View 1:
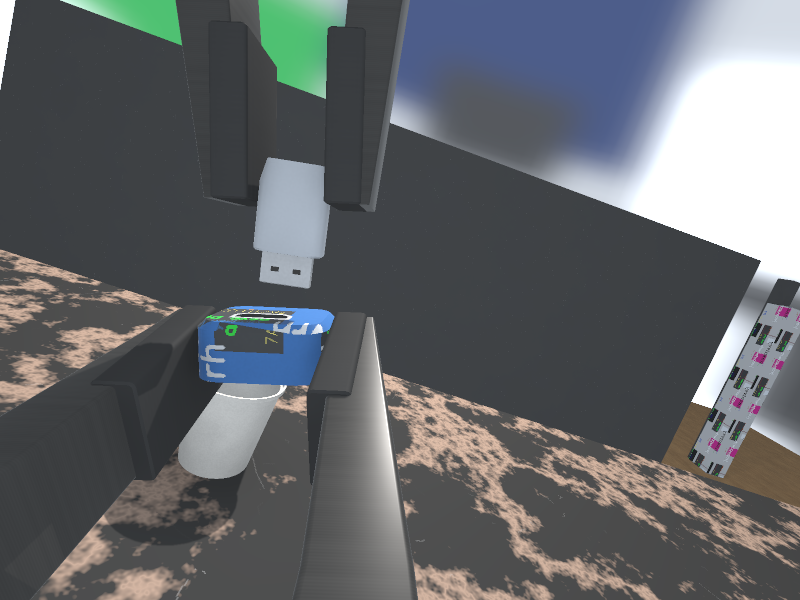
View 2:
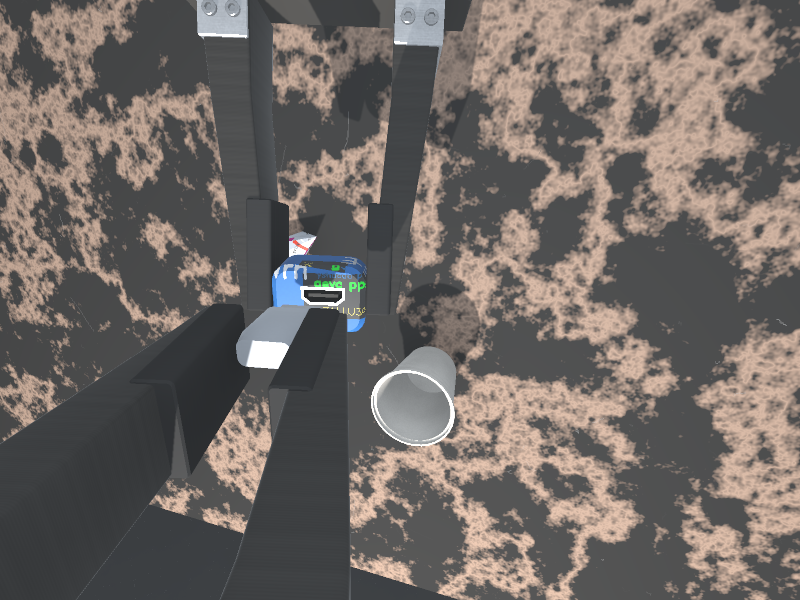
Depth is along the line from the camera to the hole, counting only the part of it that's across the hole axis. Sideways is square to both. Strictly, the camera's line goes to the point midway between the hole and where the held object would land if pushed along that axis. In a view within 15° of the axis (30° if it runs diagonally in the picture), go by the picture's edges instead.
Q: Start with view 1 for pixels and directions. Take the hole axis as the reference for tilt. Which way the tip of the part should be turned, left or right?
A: It should be turned to the right.

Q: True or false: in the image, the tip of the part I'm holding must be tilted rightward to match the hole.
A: True

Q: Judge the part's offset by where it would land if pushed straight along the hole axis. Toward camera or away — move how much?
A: 0.9 mm toward the camera.

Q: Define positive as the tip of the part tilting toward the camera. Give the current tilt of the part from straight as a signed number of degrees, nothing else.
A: -2

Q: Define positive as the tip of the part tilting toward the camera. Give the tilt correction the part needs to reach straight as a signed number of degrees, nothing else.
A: 2

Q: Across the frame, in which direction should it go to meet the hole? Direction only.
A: left

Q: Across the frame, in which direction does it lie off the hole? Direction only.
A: right
